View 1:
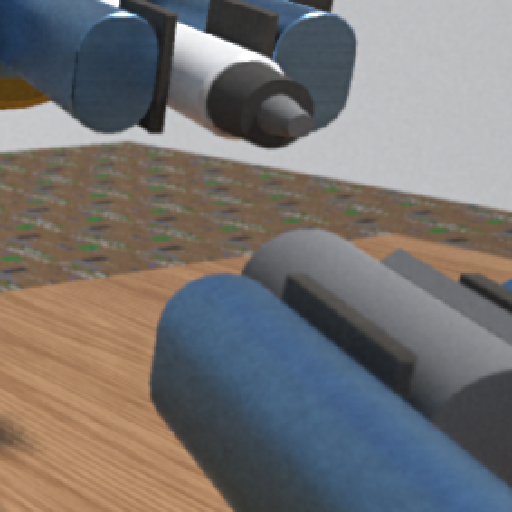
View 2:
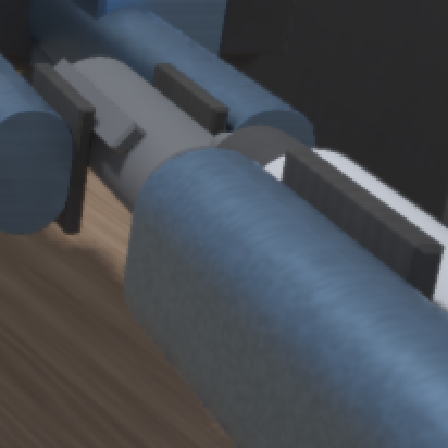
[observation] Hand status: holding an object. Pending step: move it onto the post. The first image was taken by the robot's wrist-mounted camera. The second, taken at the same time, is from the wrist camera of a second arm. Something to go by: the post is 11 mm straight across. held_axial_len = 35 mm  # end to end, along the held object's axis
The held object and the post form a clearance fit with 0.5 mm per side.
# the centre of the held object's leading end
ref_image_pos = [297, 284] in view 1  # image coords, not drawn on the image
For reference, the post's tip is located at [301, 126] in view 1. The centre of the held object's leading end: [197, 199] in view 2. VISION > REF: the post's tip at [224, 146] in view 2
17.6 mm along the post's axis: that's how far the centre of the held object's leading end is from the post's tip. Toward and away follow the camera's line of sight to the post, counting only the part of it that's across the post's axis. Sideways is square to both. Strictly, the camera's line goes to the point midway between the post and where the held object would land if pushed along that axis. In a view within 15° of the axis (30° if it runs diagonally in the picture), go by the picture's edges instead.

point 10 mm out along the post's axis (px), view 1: [344, 147]
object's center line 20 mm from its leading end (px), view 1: [401, 364]
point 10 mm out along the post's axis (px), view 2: [184, 112]
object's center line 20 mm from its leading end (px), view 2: [133, 139]
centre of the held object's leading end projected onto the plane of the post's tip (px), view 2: [268, 266]
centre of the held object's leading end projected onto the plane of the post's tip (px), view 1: [229, 232]

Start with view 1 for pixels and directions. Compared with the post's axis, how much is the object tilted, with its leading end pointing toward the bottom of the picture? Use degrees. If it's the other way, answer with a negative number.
0

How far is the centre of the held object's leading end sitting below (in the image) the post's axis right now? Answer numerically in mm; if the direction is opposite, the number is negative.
16.5

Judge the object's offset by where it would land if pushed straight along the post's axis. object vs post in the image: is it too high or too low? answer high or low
low
